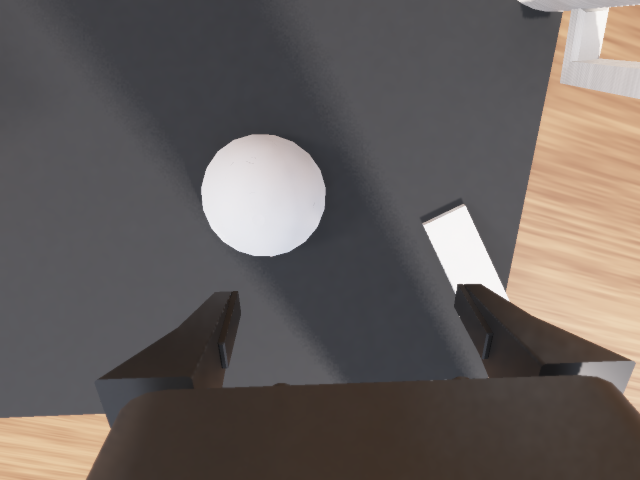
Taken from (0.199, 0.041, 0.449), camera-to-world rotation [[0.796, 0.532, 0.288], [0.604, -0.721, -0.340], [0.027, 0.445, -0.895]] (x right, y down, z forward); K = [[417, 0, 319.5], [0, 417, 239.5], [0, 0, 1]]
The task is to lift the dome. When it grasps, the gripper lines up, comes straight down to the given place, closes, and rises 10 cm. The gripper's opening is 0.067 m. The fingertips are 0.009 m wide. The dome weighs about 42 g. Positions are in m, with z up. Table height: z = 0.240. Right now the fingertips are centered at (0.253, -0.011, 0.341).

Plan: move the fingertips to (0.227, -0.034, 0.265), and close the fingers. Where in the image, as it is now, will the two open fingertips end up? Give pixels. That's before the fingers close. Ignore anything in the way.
(190, 215) and (330, 211)

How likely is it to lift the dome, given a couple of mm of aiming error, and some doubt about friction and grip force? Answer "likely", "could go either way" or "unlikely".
unlikely

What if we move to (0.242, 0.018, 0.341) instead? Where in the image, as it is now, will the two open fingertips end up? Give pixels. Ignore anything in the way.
(264, 213) and (502, 206)

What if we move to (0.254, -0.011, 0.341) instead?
(244, 304) and (458, 297)

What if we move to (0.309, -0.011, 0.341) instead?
(377, 381) and (567, 374)

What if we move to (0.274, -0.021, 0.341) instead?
(278, 354) and (478, 347)

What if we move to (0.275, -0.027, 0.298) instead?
(279, 295) and (433, 290)

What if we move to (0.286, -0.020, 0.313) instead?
(308, 317) and (474, 312)

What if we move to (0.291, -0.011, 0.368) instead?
(343, 427) and (582, 418)

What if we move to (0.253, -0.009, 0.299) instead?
(257, 238) and (425, 233)
